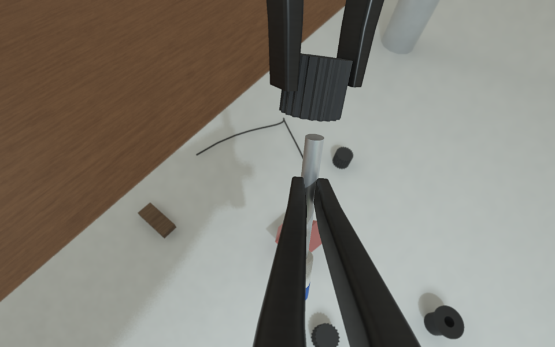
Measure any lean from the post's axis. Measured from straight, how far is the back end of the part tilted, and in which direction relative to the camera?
4°, away from the camera
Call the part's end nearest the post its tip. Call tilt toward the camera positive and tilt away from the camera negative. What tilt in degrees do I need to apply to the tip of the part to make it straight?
-4°
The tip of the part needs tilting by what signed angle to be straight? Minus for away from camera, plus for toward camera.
-4°
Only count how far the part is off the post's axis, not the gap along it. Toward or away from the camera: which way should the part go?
Toward the camera
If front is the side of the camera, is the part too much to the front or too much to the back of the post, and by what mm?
Too much to the back, 4 mm.
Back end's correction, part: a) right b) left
b
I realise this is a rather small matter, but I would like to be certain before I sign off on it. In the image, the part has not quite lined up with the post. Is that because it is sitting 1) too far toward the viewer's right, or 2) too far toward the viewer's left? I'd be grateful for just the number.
2
